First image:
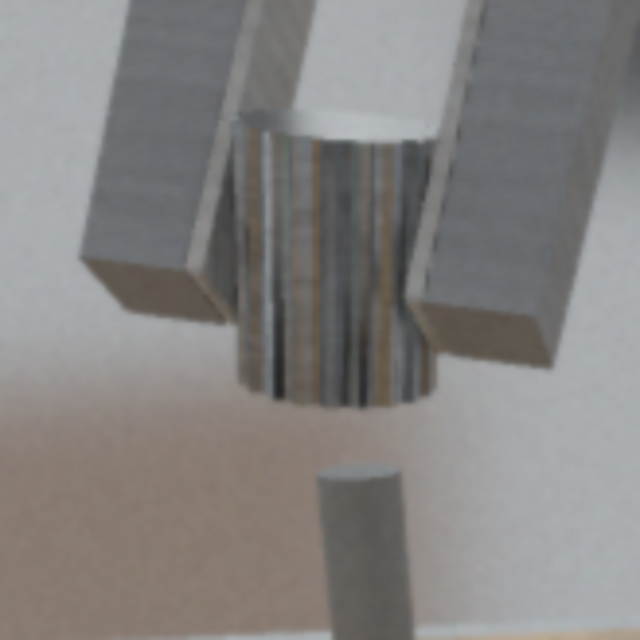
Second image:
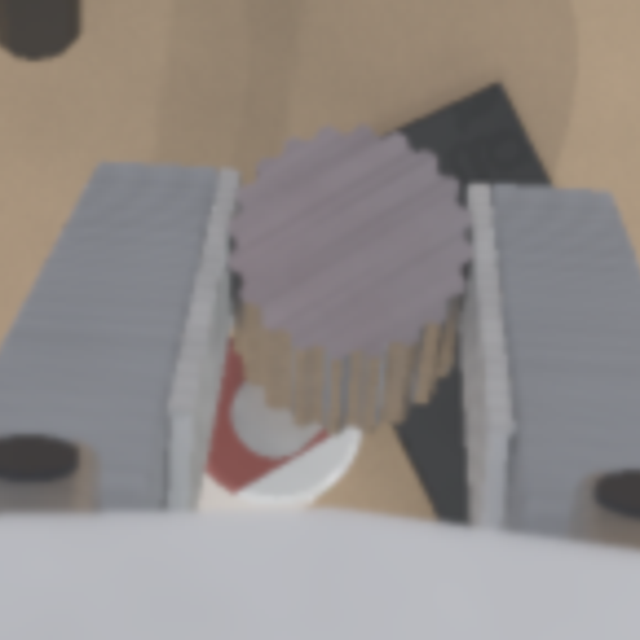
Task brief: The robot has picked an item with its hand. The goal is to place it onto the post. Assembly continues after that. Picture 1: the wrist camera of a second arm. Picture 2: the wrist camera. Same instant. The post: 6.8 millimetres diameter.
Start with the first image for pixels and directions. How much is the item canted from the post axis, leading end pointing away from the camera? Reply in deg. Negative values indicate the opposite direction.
8
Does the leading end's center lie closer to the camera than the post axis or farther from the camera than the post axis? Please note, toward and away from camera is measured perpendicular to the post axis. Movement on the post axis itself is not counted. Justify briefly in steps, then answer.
The first image: leading end at [337, 382], post at [359, 471]
The second image: leading end at [345, 326], post at [320, 360]
Let g be the gap along the axis, d the offset away from the first image's camera, and s the offset to the right in the first image
s ≈ -1.0 mm
In the first image it looks 6.8 mm out along the axis: 0.98 g + 0.18 d = 6.8
In the second image it looks -0.2 mm across the axis (right is positive): 0.82 d - 0.57 s = -0.2
Solving: g = 7.1 mm, d = -0.9 mm
=> Closer
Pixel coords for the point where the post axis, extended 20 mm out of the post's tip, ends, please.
[335, 205]
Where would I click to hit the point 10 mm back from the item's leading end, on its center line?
[338, 249]
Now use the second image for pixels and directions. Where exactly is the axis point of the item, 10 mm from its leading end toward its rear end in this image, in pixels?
[348, 282]
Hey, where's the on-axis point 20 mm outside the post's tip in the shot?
[363, 308]
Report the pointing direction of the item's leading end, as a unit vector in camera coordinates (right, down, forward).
[-0.02, 0.38, 0.92]
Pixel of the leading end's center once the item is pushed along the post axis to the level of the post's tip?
[330, 344]
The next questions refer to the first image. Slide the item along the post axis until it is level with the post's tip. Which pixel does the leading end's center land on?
[346, 474]
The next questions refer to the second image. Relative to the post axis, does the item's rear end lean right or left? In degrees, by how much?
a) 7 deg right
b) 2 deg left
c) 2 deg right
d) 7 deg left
d
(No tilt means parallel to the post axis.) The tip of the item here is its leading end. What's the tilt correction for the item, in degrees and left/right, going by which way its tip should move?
7° left
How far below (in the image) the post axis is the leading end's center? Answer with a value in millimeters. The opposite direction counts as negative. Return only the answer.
-1.1
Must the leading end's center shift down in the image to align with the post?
Yes
